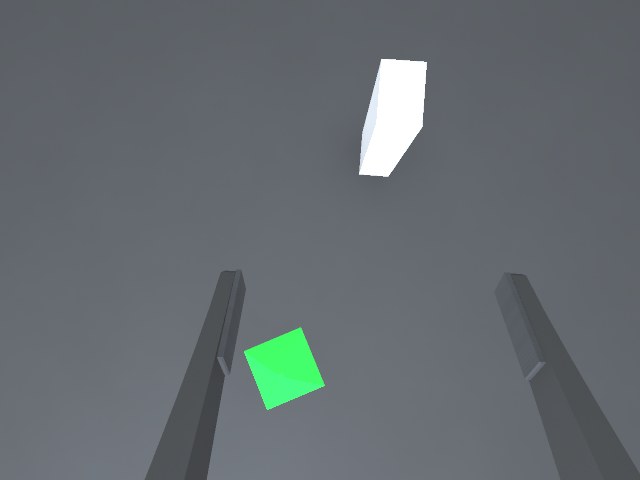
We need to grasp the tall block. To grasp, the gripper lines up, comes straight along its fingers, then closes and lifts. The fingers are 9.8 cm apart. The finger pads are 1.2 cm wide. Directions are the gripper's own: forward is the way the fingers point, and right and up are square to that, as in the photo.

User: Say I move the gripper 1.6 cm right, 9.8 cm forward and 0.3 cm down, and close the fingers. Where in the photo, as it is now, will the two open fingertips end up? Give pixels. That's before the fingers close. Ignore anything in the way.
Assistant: [300, 145] and [474, 146]

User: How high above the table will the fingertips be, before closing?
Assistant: 6.0 cm

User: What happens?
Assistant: It's held firmly, and lifts cleanly.

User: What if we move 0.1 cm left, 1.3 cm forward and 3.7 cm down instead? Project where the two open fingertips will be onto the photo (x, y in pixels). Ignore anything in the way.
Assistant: [257, 304] and [462, 306]

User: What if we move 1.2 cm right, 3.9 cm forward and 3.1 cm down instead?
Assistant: [288, 255] and [481, 257]

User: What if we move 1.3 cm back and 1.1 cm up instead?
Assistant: [233, 287] and [520, 290]

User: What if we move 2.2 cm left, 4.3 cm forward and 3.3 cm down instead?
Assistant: [224, 253] and [410, 254]

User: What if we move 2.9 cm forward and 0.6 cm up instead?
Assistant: [252, 215] and [483, 217]

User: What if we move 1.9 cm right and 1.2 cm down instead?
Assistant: [294, 297] and [536, 300]

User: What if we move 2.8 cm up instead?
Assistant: [231, 228] and [525, 230]

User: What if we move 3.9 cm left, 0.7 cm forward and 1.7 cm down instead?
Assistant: [162, 288] and [388, 291]
